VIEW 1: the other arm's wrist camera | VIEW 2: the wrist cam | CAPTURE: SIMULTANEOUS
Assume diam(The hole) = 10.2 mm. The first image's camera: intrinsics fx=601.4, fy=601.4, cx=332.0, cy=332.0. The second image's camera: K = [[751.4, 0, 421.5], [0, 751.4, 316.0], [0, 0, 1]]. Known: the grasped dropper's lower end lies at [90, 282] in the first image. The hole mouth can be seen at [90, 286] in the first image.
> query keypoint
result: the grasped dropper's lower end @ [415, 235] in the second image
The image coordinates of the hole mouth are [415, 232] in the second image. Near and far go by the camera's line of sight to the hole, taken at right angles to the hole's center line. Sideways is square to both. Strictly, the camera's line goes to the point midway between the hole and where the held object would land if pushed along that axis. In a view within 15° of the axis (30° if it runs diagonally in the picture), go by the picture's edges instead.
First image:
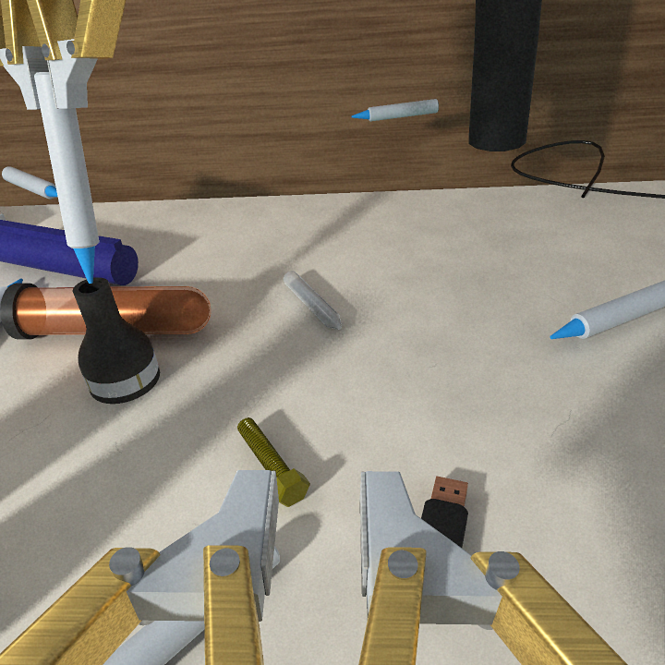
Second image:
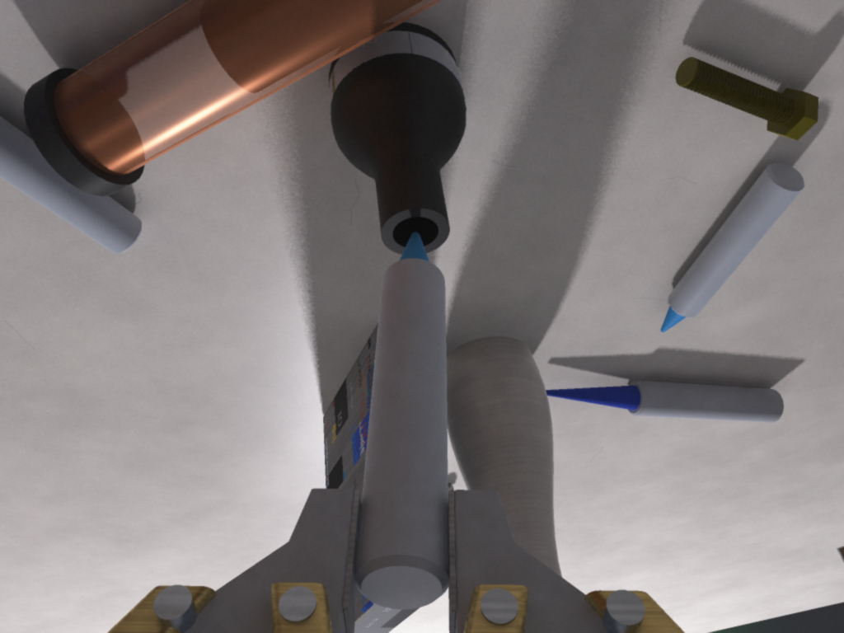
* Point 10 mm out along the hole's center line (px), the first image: [83, 267]
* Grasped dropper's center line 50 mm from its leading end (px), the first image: [68, 164]
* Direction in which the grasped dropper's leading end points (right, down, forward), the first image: [0.03, 0.93, 0.36]
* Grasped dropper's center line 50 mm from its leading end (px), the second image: [409, 401]
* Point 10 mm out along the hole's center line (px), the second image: [420, 267]
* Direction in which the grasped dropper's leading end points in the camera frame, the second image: [0.02, -0.64, 0.77]
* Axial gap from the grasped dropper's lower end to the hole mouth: 1.5 mm
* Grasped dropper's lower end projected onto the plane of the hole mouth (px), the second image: [414, 230]
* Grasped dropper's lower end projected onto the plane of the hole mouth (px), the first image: [91, 285]
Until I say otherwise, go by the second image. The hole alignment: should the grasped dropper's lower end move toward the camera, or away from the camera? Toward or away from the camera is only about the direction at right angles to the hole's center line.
Away
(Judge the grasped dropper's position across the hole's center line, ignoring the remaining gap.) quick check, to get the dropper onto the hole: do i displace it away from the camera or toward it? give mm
away from the camera, 0.8 mm
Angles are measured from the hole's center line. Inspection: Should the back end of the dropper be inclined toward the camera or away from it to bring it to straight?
The back end should be inclined 15° away from the camera.
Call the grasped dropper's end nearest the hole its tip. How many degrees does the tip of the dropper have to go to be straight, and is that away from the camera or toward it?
15°, toward the camera
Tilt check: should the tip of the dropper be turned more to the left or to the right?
left
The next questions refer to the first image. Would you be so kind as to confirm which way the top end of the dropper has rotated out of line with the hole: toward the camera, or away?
Away
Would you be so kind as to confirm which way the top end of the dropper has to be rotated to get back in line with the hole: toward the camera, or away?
Toward
